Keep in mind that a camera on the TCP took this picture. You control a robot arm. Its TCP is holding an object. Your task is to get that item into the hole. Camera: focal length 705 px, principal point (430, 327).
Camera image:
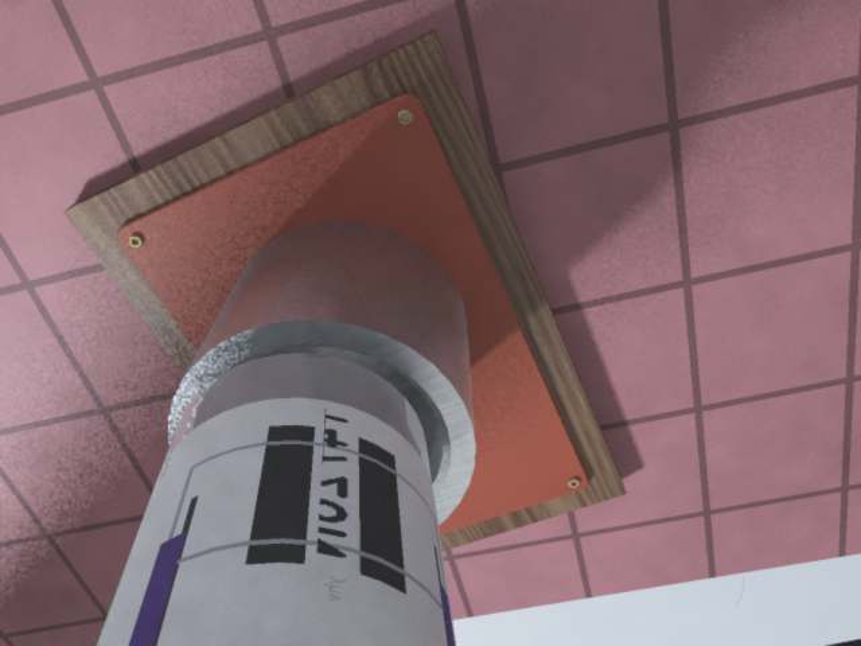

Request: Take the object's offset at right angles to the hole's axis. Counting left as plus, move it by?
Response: -4 mm

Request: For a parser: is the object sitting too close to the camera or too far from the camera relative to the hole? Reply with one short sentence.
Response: It is too close to the camera.

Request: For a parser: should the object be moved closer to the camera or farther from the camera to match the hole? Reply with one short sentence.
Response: It should be moved farther from the camera.

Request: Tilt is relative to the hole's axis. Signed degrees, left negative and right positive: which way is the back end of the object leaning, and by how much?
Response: +5°

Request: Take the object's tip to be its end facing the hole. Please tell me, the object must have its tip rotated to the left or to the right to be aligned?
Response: To the right.

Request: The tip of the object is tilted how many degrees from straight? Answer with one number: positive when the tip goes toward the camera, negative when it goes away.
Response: -3°

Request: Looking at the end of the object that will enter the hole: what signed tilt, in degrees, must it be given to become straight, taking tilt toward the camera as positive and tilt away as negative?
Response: 3°
